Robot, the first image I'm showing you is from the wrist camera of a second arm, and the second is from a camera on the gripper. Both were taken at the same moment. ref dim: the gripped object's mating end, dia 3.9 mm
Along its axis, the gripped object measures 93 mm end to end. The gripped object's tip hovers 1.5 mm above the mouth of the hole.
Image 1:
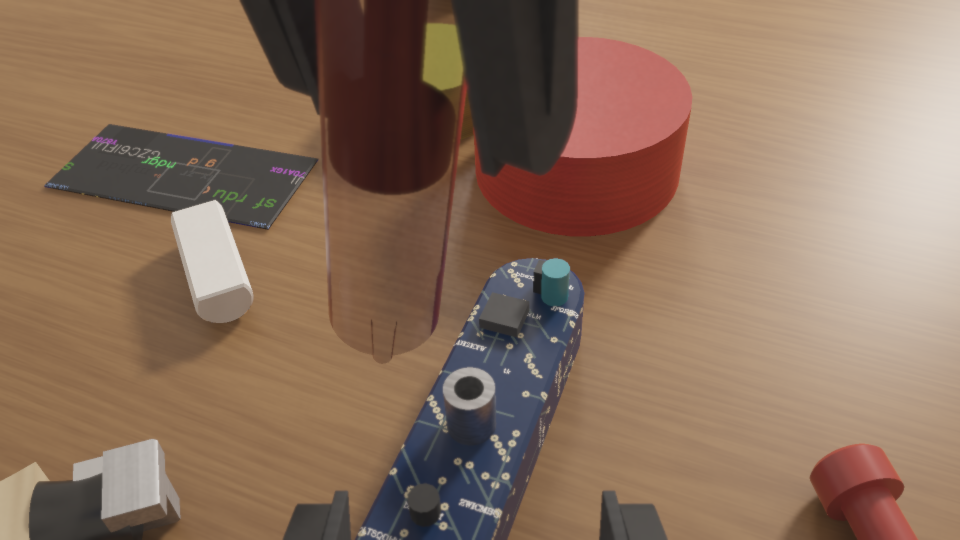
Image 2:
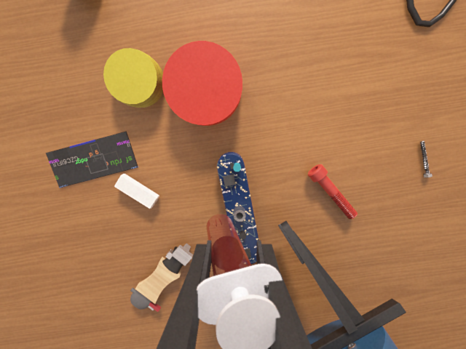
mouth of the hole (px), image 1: x=468, y=388
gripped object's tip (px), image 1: x=382, y=355
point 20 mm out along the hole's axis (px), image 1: x=462, y=299
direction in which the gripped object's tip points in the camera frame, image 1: [-0.11, 0.65, 0.75]
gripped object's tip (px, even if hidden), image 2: x=217, y=220
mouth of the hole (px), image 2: x=239, y=215
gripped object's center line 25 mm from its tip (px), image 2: x=222, y=235
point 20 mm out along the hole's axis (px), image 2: x=240, y=227
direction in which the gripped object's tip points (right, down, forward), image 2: [-0.17, -0.16, 0.97]
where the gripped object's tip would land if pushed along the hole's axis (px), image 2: x=217, y=219
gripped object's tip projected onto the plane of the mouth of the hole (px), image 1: x=383, y=361

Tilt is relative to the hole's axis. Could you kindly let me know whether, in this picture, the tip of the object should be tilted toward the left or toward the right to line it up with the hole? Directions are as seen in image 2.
The tip should be tilted toward the right.

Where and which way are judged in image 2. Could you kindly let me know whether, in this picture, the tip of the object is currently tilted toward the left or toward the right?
The tip is tilted toward the left.

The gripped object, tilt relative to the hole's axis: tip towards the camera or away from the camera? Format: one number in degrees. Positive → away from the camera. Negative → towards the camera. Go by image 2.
+1

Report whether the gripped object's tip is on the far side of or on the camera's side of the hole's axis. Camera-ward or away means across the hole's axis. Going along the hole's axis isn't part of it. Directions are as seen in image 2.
far side
